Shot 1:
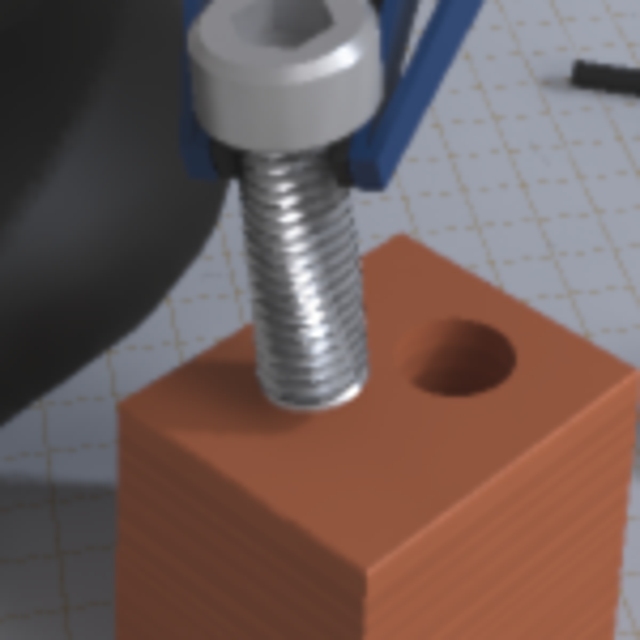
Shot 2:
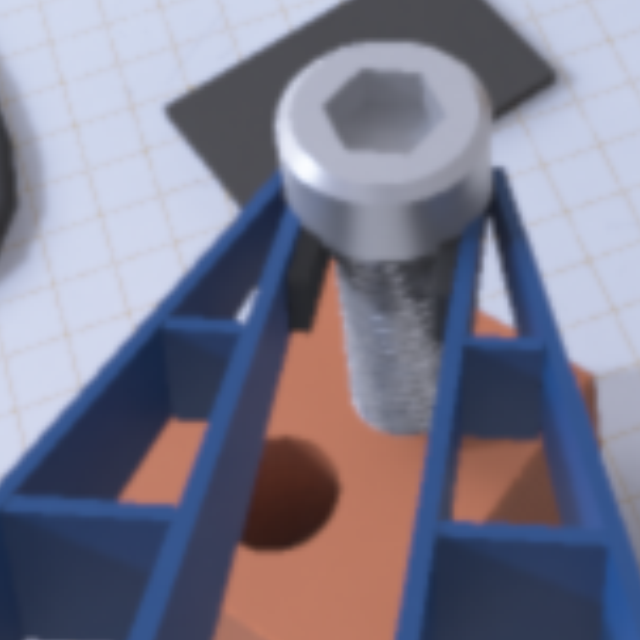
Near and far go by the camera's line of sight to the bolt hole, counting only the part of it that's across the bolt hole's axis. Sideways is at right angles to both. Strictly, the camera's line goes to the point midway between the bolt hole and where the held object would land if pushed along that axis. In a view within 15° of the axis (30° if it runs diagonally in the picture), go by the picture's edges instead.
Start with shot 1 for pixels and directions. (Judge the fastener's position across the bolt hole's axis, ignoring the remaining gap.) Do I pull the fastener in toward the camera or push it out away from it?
Push it out away from the camera, 7.8 mm.
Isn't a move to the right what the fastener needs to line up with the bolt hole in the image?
Yes
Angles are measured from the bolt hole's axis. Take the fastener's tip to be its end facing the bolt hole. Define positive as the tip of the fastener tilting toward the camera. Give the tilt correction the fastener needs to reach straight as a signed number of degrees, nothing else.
3
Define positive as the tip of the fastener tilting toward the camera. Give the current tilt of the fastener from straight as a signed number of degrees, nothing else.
-3
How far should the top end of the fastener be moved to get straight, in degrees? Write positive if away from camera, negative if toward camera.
+3°
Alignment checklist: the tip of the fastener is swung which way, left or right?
right
